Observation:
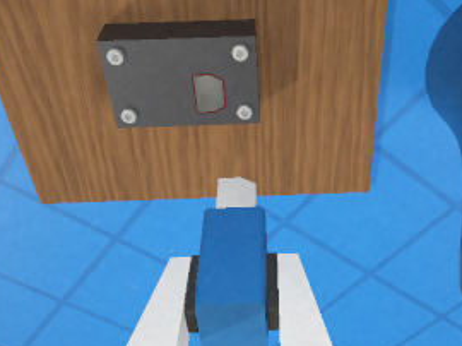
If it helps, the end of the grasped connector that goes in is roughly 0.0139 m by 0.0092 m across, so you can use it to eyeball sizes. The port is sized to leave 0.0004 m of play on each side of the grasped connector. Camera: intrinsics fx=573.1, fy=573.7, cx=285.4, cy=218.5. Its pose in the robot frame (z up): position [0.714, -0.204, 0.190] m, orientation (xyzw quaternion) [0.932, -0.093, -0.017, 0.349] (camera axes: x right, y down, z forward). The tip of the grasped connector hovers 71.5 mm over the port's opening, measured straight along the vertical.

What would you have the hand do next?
Shift the grasped connector 1.17 cm left and 1.05 cm away from the camera. Then guide it straight in.

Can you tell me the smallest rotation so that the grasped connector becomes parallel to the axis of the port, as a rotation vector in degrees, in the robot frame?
[-1, 0, 0]

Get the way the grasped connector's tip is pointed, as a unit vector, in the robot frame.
[0.01, 0.01, -1.00]

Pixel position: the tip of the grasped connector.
(238, 198)

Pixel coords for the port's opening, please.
(209, 94)

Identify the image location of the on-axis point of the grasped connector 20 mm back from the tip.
(236, 252)

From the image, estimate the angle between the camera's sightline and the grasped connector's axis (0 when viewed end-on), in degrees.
40

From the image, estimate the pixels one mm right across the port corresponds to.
2.8

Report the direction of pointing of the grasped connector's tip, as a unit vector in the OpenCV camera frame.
[-0.03, -0.67, 0.75]

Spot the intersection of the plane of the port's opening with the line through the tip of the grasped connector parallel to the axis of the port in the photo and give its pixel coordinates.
(244, 71)

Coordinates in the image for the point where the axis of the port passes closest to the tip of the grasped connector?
(191, 224)

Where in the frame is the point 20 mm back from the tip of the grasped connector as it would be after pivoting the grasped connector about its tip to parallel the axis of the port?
(236, 251)

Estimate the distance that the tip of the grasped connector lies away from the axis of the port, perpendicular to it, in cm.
1.57
